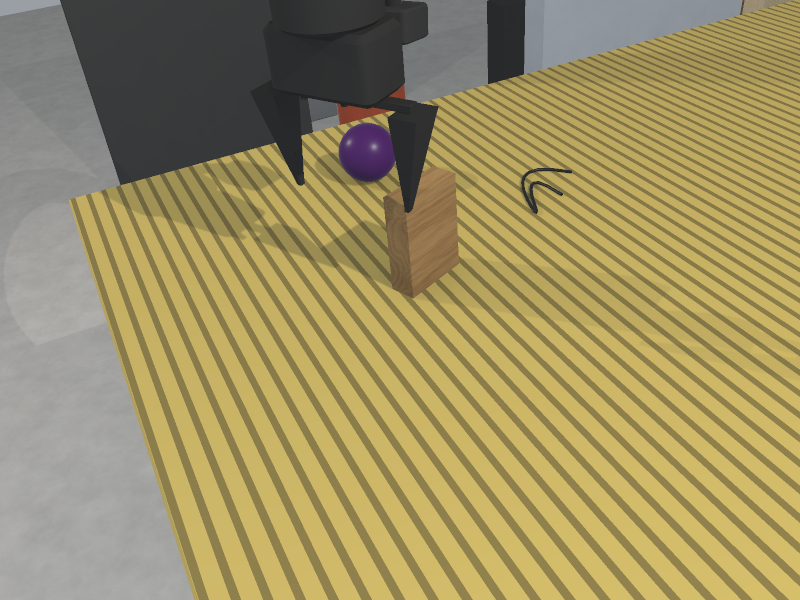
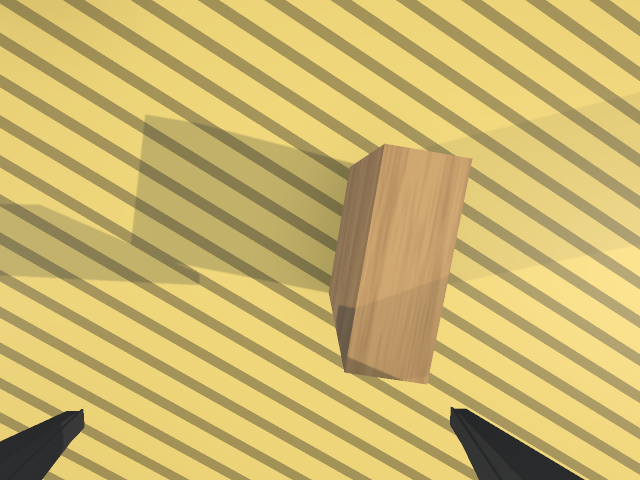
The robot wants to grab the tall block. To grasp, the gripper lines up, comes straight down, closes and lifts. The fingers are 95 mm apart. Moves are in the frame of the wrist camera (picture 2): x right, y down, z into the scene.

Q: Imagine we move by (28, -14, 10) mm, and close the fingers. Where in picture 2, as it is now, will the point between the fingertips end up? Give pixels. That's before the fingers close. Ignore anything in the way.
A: (373, 354)

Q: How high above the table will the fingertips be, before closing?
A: 76 mm

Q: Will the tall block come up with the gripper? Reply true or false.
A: true
